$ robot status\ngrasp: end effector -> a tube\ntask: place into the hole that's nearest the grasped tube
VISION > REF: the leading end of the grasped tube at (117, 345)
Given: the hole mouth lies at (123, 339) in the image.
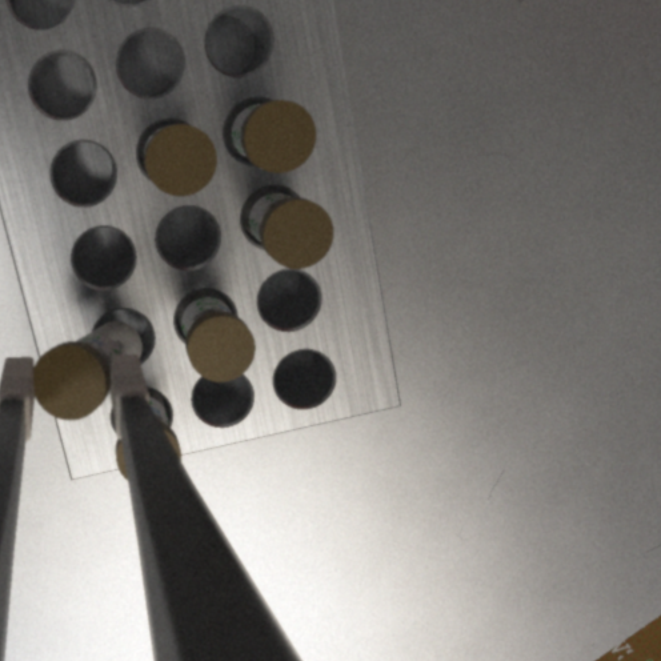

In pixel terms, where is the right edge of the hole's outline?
(152, 334)
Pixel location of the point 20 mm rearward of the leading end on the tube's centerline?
(99, 359)
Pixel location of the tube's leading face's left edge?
(95, 348)
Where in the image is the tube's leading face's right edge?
(139, 343)
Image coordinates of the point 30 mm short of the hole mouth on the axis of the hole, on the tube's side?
(128, 375)
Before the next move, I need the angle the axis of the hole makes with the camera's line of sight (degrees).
15.8
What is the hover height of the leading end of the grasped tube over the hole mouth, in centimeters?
0.4
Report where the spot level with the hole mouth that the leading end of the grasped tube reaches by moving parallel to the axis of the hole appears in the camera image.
(117, 341)
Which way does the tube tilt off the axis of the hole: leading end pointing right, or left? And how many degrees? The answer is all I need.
12.8° right
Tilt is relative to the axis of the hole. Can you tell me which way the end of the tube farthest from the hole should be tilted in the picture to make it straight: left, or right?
Right
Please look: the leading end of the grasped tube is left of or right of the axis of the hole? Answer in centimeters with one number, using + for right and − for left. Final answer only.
-0.2
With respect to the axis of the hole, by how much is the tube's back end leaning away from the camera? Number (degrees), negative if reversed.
-8.9
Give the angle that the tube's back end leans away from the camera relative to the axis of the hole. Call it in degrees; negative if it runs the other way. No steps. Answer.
-8.9
